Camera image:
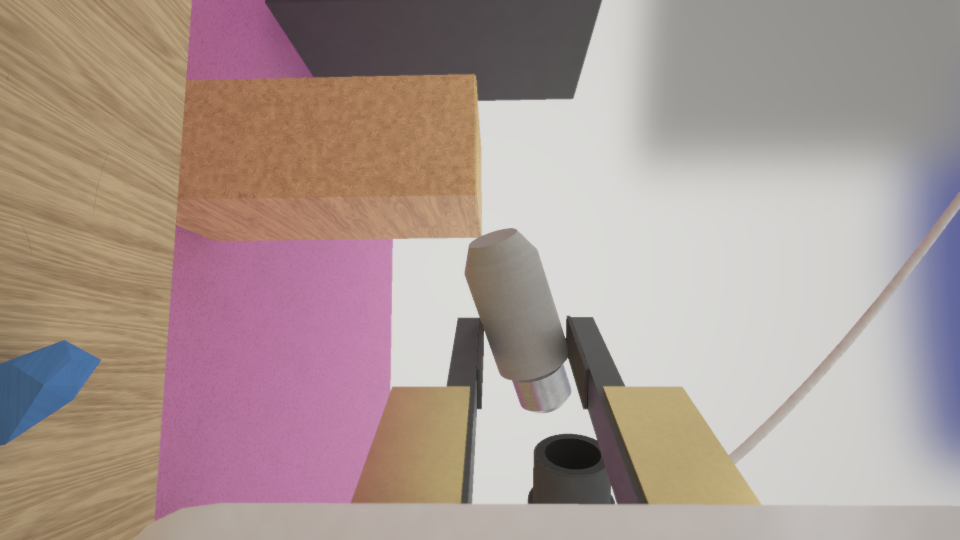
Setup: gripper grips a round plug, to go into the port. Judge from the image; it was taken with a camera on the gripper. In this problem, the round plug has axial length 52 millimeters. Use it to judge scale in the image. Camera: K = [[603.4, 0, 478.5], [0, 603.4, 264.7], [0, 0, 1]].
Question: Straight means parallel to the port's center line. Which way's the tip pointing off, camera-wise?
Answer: Away from the camera.

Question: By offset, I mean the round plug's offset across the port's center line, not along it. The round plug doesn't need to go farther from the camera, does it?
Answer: No, it doesn't.

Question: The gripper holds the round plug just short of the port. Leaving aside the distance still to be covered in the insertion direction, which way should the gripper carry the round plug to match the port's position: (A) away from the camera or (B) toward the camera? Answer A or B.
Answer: B

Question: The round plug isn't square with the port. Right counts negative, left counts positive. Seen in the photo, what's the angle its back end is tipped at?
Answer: 17°

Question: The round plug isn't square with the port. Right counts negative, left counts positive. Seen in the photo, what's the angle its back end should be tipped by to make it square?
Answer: -17°

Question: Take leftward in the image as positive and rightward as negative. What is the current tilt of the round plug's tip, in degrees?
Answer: -17°

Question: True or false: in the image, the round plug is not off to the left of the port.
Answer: False

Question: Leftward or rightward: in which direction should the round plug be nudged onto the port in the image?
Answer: Rightward
